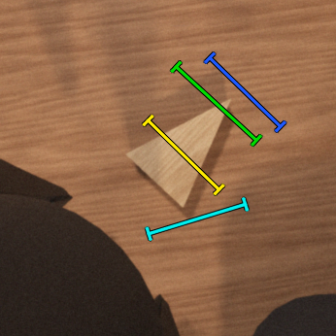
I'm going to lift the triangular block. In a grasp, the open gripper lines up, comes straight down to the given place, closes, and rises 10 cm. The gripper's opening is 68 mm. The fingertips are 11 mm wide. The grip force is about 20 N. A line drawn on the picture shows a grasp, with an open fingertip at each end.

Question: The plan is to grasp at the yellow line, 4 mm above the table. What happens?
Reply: It's held firmly, and lifts cleanly.
